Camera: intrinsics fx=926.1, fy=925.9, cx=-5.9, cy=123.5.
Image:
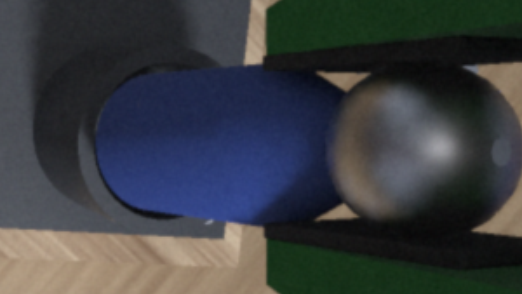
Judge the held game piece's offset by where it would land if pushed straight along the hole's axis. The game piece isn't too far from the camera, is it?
No, it isn't.
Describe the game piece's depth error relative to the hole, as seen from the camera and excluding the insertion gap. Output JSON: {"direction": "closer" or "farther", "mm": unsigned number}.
{"direction": "closer", "mm": 5.3}
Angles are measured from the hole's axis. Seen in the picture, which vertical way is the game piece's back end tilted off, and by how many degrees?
Up, 7°
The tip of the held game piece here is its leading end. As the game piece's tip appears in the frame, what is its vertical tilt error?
Tip tilted down
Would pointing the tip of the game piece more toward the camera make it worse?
Yes
